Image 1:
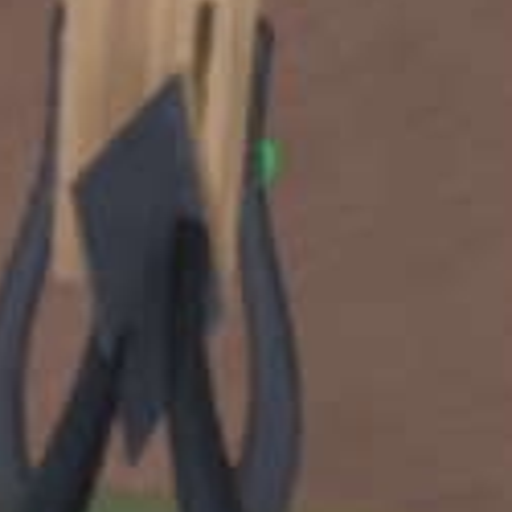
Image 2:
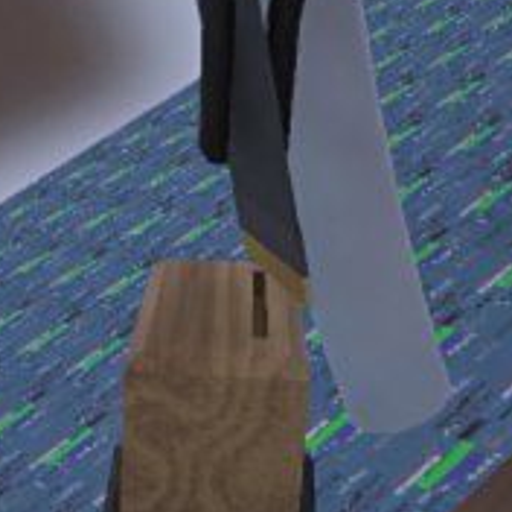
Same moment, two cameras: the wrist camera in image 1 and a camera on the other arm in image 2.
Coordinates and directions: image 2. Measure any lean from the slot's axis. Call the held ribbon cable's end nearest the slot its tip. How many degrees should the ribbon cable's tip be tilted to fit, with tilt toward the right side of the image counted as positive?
-14°

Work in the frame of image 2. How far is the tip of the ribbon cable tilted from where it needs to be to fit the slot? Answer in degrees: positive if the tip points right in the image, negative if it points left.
+14°

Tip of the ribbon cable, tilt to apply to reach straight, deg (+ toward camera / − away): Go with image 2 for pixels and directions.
2°

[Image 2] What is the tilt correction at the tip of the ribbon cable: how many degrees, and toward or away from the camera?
2° toward the camera

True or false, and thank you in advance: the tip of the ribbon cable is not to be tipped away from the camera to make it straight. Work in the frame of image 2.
True

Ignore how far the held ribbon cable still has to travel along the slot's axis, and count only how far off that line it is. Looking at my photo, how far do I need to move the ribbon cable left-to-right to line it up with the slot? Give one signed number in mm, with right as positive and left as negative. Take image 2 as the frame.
-2.0 mm

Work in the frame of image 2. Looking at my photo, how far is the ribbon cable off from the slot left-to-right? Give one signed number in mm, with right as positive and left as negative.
+2.0 mm

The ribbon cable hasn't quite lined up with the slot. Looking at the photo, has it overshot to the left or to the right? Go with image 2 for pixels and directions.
It has overshot to the right.

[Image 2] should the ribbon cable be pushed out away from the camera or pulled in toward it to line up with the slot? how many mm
pushed out away from the camera, 5.1 mm

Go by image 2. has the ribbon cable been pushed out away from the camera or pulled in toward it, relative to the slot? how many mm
pulled in toward the camera, 5.1 mm

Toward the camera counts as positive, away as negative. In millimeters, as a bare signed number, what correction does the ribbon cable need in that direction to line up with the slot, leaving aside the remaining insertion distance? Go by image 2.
-5.1
